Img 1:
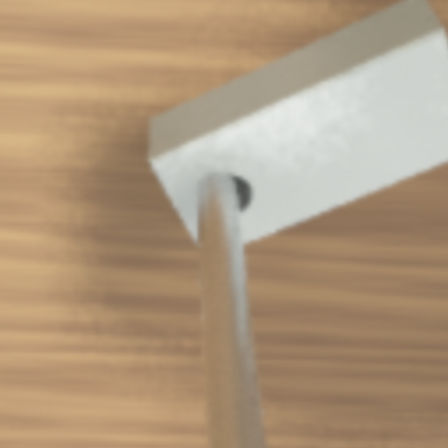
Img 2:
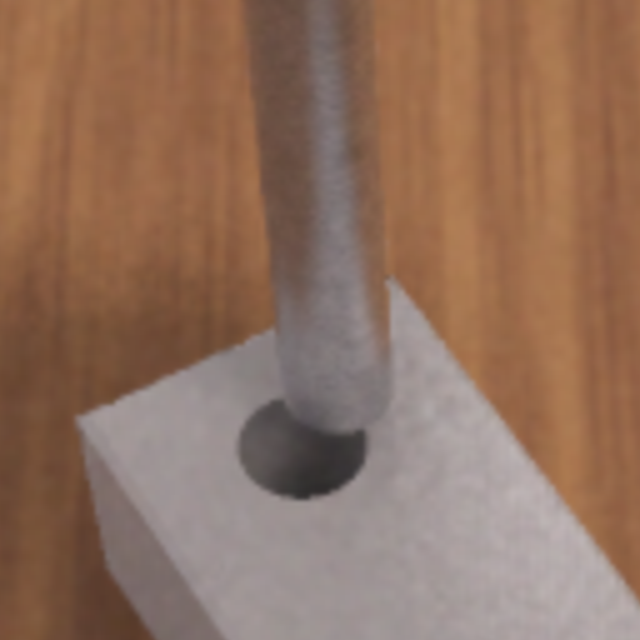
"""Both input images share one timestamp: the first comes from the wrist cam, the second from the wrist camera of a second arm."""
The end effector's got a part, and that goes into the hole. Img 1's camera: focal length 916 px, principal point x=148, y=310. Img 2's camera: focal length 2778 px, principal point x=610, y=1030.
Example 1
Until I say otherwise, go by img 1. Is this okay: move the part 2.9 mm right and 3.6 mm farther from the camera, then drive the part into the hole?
Yes. It's already straight, so go ahead.
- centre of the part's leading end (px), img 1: x=216, y=190
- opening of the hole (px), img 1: x=229, y=195
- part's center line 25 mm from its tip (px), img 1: x=221, y=252
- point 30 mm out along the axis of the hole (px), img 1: x=237, y=270
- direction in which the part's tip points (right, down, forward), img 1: [0.02, -0.62, 0.79]
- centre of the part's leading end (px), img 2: x=338, y=388
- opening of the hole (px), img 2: x=302, y=446
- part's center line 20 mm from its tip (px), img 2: x=324, y=220
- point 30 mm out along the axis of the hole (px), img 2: x=277, y=192
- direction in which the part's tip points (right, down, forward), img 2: [-0.04, 0.44, 0.90]
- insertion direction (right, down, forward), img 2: [-0.04, 0.44, 0.90]
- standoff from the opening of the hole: 3.0 mm
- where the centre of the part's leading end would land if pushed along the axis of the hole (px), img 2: x=339, y=411
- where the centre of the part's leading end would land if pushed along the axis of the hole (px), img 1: x=215, y=183
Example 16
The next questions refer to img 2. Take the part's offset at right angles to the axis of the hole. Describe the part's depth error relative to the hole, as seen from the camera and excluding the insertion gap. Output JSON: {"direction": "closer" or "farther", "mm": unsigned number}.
{"direction": "farther", "mm": 3.3}
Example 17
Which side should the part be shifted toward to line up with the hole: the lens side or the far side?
the lens side
